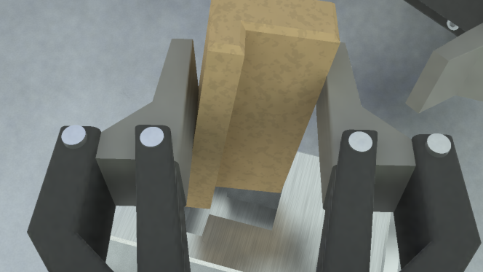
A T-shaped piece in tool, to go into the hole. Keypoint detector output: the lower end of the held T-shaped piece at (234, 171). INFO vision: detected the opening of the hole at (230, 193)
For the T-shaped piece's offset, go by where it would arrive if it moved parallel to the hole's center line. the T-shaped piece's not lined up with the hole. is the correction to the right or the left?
to the left
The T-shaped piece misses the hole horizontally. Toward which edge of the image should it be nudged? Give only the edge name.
left
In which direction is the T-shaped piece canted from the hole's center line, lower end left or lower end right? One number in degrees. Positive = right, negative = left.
-10
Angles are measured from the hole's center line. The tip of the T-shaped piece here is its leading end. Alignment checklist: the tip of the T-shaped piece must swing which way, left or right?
right
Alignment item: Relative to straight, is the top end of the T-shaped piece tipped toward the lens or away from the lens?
The top end is tipped 4° away from the lens.
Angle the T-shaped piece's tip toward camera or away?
away
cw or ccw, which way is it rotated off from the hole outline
ccw
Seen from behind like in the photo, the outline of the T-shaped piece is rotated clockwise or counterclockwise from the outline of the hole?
counterclockwise
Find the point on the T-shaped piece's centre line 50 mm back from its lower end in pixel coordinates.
(266, 50)
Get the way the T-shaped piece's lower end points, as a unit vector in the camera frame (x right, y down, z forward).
[-0.17, 0.66, 0.73]
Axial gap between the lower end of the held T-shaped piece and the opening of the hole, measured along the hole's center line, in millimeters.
14 mm
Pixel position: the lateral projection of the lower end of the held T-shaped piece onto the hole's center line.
(229, 171)
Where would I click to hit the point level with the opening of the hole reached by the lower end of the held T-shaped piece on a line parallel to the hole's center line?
(235, 193)
